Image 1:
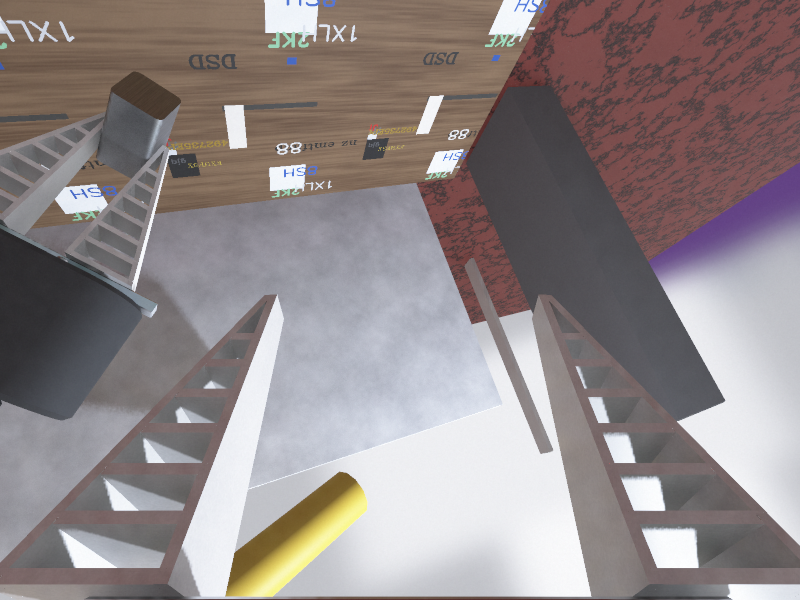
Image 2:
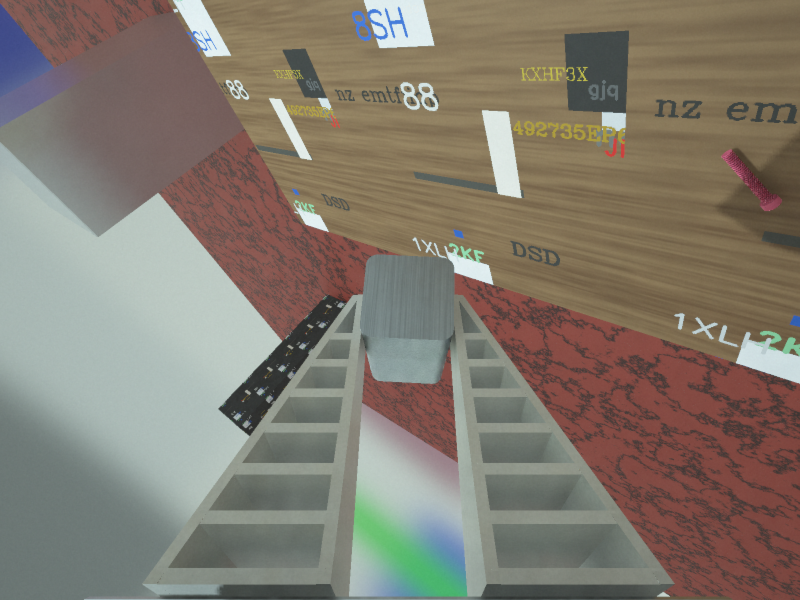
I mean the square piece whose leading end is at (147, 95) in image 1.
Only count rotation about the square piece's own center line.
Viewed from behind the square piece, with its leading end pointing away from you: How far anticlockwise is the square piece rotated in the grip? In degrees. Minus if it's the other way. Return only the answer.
-3.0
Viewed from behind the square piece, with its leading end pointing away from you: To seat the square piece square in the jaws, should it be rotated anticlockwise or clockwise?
anticlockwise
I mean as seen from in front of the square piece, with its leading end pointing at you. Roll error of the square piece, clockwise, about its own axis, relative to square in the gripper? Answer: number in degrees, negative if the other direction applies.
-3.0
